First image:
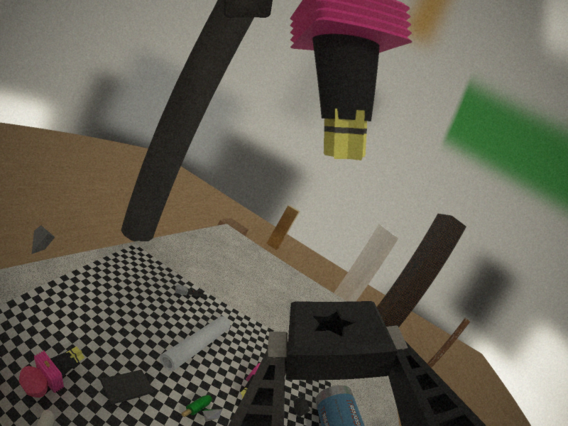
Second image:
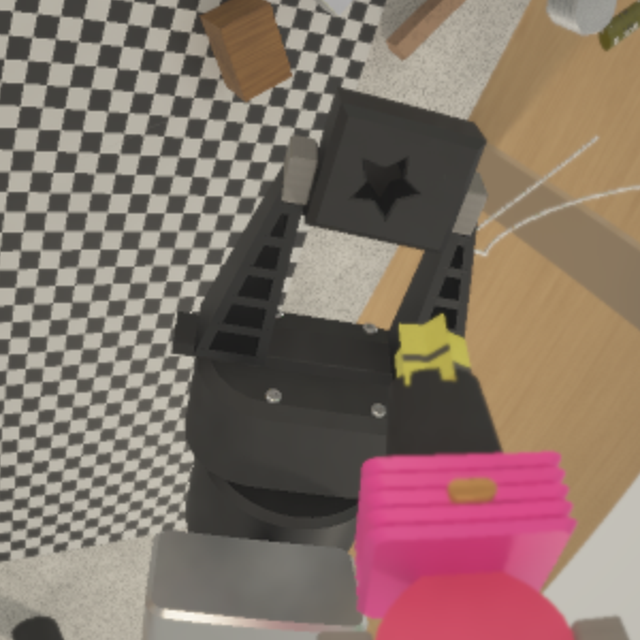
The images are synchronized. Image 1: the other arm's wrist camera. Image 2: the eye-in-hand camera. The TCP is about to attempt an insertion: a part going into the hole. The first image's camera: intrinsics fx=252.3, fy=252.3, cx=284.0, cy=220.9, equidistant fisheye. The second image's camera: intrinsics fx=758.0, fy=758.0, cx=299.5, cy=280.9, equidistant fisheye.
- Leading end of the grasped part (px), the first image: (345, 157)
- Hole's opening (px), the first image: (332, 322)
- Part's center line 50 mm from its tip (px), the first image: (345, 7)
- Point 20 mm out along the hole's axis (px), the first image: (336, 277)
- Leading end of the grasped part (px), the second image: (427, 338)
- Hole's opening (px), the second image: (385, 186)
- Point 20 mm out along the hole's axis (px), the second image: (397, 222)
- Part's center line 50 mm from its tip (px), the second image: (460, 578)
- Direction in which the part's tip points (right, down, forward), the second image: [0.01, -0.67, 0.74]
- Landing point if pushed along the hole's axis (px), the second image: (383, 194)
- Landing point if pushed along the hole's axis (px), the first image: (333, 325)

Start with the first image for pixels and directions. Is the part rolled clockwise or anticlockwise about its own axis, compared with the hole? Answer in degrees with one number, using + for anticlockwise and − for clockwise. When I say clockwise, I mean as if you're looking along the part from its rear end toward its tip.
+16

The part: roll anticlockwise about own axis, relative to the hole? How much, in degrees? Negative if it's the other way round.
+16

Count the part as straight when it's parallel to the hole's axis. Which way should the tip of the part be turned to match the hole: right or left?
Right

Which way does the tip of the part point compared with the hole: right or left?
Left

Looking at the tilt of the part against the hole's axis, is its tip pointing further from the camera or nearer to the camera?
Further

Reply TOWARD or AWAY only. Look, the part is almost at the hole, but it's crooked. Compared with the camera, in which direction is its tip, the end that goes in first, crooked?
AWAY

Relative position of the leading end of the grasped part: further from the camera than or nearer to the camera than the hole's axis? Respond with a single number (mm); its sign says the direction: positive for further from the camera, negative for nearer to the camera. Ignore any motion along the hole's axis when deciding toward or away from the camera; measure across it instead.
-2

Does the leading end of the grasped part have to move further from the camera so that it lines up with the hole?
Yes

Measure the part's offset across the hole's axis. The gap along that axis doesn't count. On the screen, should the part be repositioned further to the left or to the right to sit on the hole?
It should be repositioned further to the left.
